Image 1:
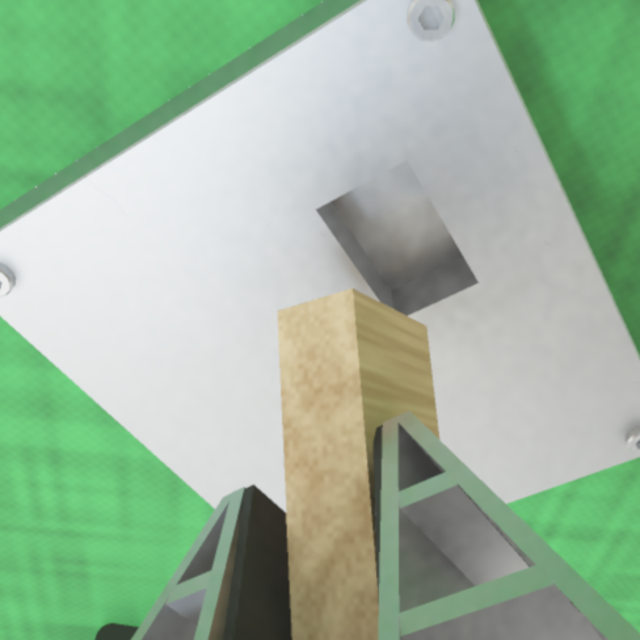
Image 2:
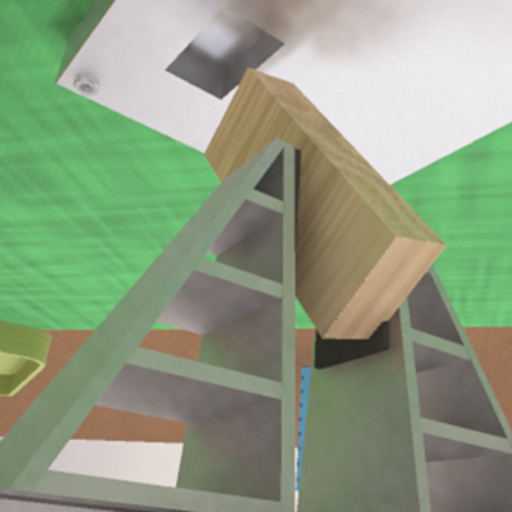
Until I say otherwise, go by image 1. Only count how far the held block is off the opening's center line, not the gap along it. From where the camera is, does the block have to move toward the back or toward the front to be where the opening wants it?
front

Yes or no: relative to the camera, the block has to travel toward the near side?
Yes

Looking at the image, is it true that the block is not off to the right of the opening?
Yes

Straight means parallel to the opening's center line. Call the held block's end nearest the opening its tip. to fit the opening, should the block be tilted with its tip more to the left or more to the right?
right

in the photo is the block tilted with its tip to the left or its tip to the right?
left

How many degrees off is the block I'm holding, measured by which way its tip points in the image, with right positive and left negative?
-1.9°

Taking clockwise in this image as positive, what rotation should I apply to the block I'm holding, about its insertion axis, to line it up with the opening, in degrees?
+2.9°

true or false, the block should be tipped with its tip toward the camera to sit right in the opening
false

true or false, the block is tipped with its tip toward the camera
true

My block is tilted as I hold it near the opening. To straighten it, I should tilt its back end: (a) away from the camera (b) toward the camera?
b
